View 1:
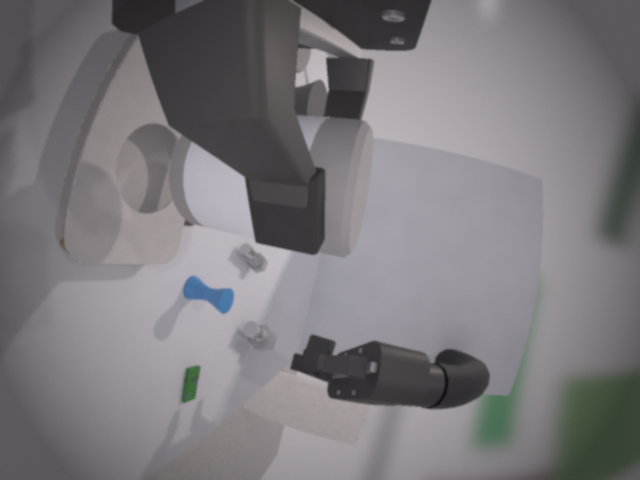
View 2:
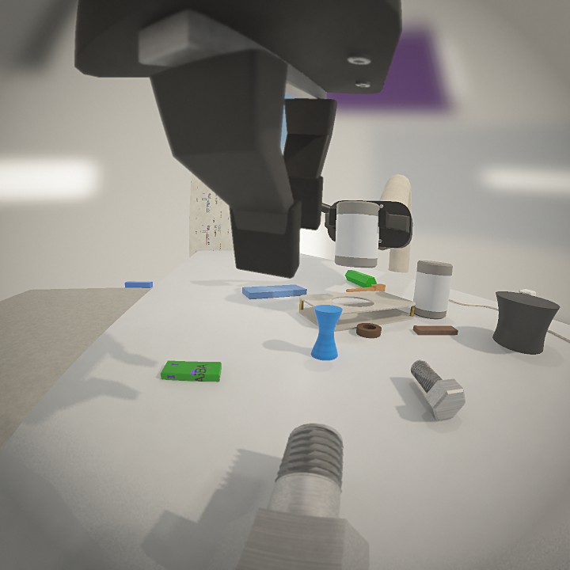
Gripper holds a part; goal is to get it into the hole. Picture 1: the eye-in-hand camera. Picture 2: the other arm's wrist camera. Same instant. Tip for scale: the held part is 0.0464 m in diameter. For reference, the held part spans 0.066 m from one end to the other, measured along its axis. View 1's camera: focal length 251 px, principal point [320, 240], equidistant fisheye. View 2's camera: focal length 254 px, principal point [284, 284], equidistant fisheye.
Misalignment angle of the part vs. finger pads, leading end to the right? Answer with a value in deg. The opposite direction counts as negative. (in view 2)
0
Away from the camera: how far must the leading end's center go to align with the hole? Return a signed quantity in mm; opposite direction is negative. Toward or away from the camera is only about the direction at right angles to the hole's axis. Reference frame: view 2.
0
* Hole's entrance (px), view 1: [153, 168]
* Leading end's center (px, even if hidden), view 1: [206, 171]
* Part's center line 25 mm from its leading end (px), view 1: [254, 176]
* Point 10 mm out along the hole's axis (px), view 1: [164, 169]
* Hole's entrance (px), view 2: [353, 301]
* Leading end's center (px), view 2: [355, 265]
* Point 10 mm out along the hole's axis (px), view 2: [353, 292]
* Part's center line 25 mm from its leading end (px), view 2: [356, 242]
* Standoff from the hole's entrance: 40 mm
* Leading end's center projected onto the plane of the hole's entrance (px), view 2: [352, 301]
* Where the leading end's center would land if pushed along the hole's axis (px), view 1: [153, 168]
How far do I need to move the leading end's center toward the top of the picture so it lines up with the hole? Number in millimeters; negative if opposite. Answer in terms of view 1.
0
